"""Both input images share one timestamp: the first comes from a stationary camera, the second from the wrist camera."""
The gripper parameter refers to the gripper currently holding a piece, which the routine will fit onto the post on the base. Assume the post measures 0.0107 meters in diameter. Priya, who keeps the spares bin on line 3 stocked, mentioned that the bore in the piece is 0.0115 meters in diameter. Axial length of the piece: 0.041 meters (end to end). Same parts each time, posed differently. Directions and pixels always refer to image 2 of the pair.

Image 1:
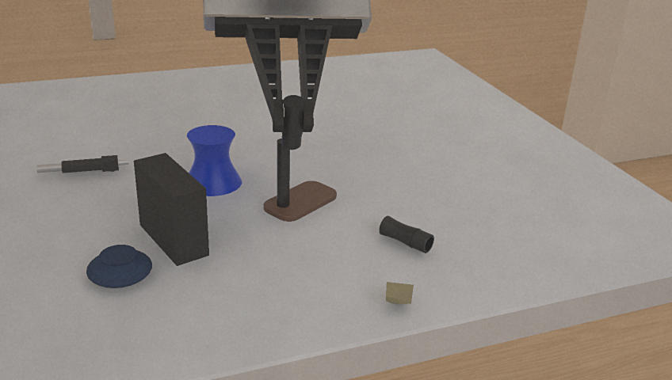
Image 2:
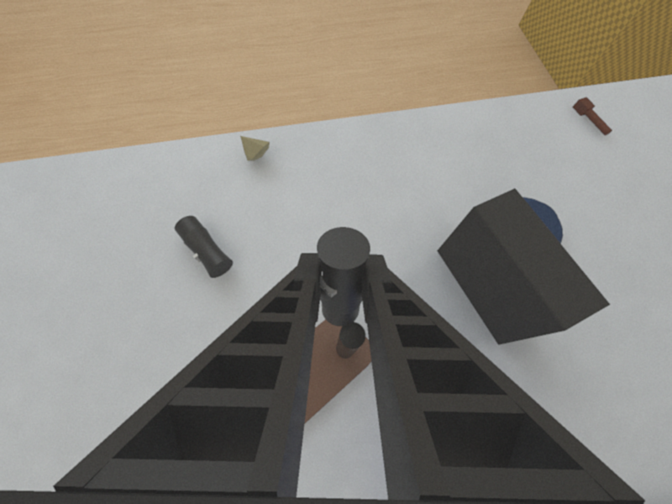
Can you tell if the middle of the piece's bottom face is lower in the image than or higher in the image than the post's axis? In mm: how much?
higher, 10.1 mm
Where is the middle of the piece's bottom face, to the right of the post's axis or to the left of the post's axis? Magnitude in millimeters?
left, 4.9 mm
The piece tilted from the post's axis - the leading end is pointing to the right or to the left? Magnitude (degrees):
right, 1°

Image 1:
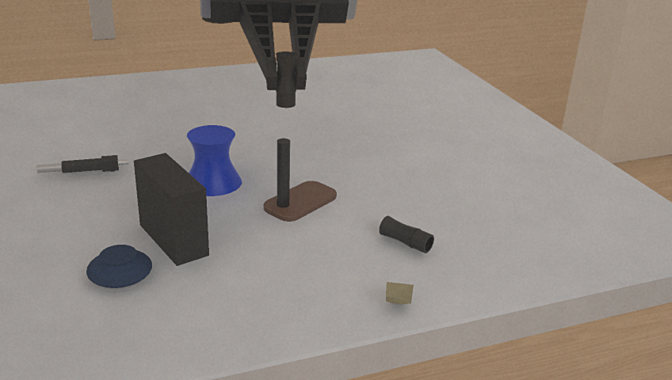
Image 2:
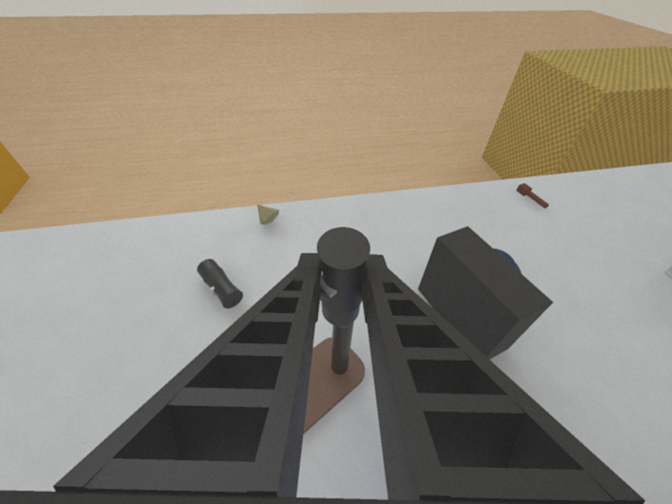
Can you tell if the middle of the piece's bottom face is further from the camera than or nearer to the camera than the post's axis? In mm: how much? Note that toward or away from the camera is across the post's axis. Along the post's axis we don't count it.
nearer, 11.3 mm
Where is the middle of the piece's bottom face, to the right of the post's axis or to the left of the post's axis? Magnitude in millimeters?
left, 1.8 mm
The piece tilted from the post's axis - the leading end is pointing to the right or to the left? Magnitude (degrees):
0°

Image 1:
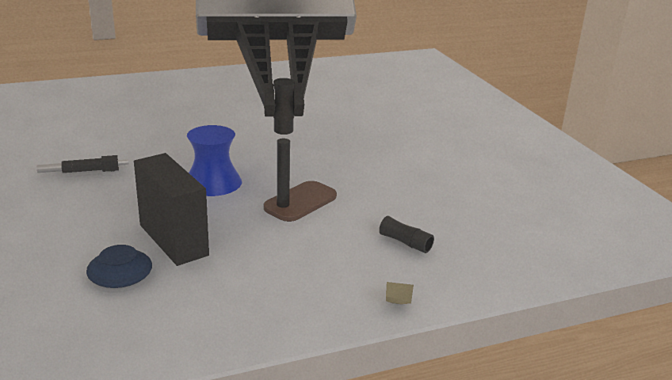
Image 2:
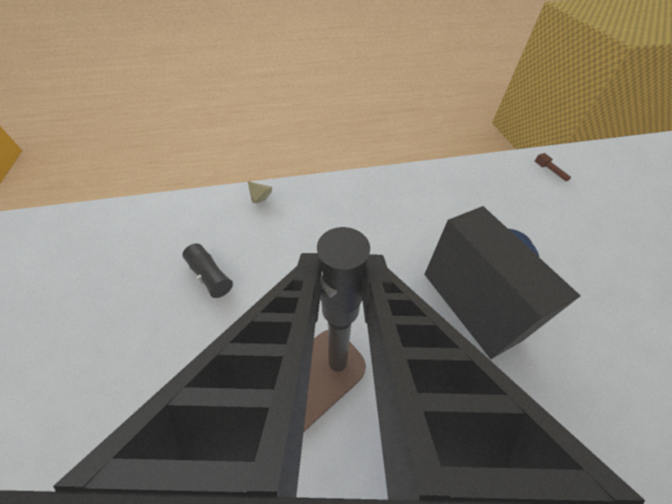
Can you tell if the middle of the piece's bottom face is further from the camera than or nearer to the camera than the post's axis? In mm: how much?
0.0 mm
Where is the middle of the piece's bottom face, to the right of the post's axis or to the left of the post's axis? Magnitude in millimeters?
0.0 mm
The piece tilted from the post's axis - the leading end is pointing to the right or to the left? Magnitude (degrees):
0°

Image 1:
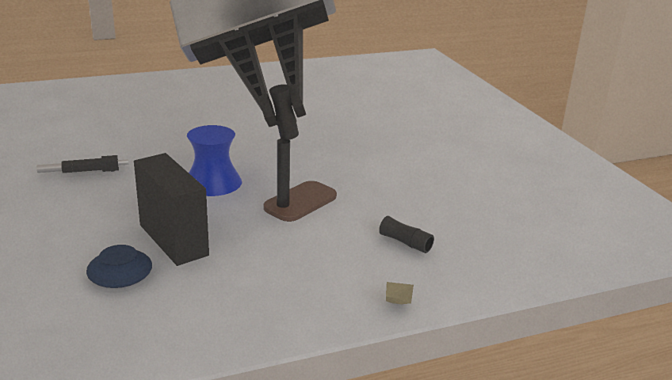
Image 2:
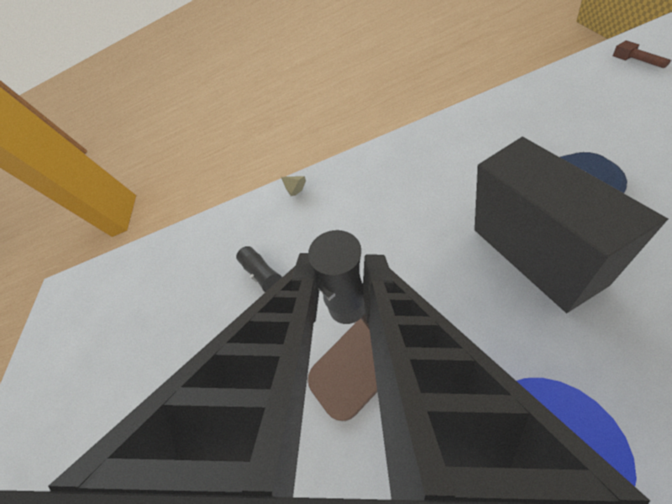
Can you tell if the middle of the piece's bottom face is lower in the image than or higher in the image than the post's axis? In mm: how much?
lower, 4.7 mm
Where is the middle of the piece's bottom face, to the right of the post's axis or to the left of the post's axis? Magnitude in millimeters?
left, 5.2 mm
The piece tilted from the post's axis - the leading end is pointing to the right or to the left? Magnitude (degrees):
left, 12°
